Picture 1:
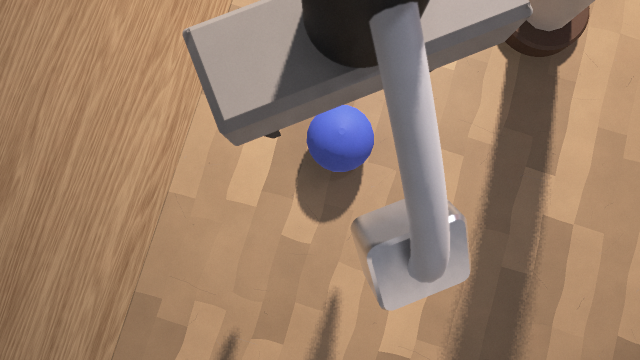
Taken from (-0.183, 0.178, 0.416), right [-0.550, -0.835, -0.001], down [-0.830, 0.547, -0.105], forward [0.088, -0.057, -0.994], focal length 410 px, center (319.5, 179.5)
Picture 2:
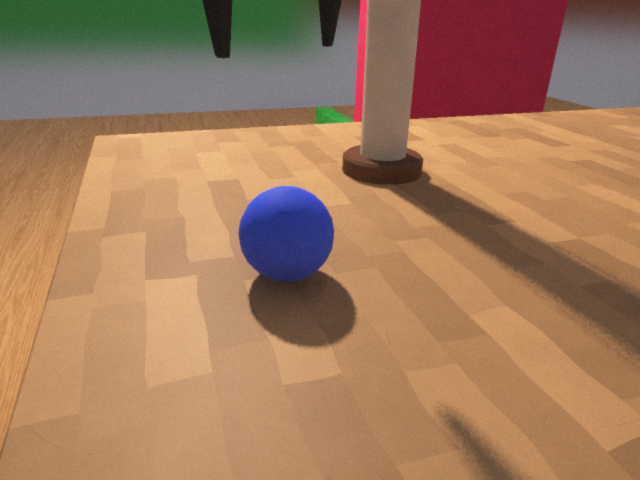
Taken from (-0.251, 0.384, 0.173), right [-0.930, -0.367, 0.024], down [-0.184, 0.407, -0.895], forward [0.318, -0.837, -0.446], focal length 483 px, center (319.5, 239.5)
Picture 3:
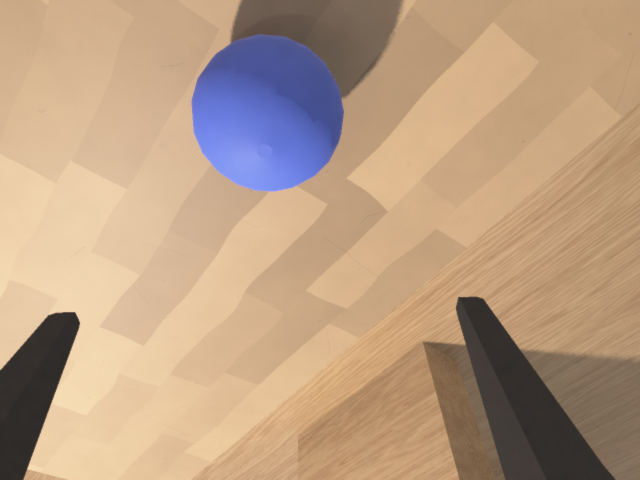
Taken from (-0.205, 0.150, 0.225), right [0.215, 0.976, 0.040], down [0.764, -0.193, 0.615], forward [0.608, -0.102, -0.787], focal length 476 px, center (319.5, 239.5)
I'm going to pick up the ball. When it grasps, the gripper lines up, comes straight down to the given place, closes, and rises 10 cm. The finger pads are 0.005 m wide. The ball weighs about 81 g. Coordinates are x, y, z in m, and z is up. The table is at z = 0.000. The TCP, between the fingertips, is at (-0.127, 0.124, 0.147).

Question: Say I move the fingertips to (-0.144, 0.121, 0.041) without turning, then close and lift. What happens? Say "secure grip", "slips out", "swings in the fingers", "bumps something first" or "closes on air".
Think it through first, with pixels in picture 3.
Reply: Open fingertips: (145, 85) and (375, 78)
Their height above the table: 0.041 m
Way in: clear.
The fingers overlap it by 0.018 m from their tips.
They meet a corner or a slope.
That's too steep for friction to hold.
Answer: slips out
